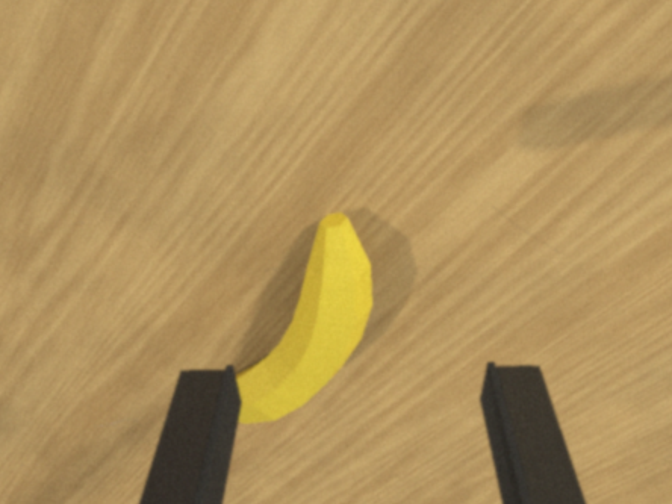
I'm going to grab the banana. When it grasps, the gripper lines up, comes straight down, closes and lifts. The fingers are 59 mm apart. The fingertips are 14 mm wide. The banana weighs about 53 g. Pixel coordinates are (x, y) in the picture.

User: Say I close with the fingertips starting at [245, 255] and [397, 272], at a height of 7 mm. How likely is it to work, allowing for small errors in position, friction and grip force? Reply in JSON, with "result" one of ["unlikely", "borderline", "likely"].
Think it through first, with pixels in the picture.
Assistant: Way in: clear.
The fingers overlap it by 16 mm from their tips.
Width at the pads: 26 mm
Once gripped, the pads press on it about 10° from head-on.
Weight: about 53 g
Center of mass: [300, 348], 46 mm horizontally from the middle of where it's gripped
The pads can hold that.
Answer: {"result": "likely"}
